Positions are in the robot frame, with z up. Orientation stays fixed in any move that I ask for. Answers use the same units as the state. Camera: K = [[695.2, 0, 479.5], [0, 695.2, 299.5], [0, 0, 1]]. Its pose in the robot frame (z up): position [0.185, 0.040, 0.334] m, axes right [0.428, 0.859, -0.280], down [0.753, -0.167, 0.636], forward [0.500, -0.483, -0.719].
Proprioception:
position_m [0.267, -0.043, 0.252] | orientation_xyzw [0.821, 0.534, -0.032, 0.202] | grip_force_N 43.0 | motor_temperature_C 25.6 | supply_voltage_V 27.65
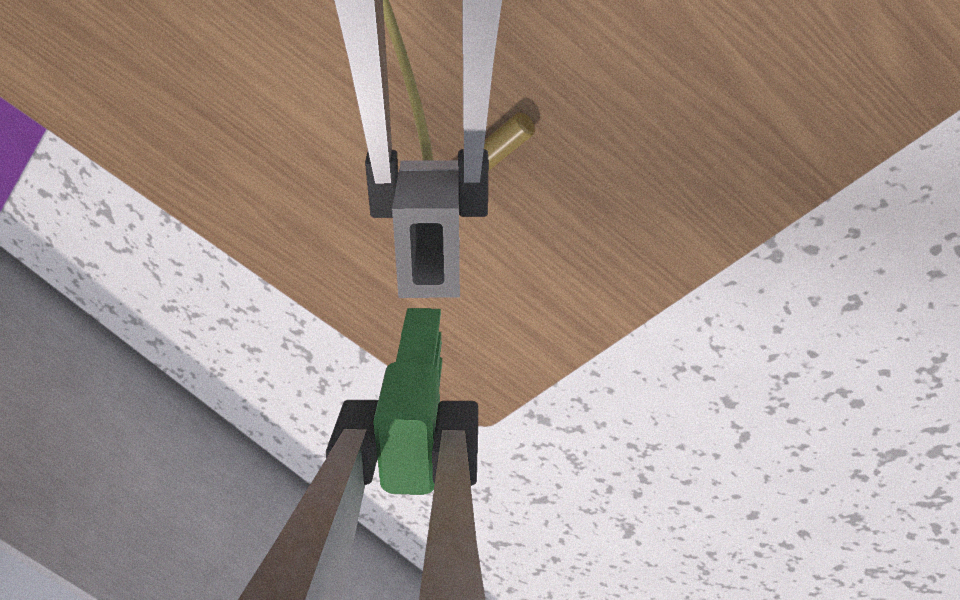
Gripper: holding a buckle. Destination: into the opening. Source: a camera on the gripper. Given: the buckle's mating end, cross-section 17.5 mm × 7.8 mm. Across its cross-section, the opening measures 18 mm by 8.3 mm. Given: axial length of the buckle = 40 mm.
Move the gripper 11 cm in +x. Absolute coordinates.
[0.377, -0.043, 0.252]

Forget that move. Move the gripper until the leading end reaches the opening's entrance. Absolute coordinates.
[0.258, -0.047, 0.230]
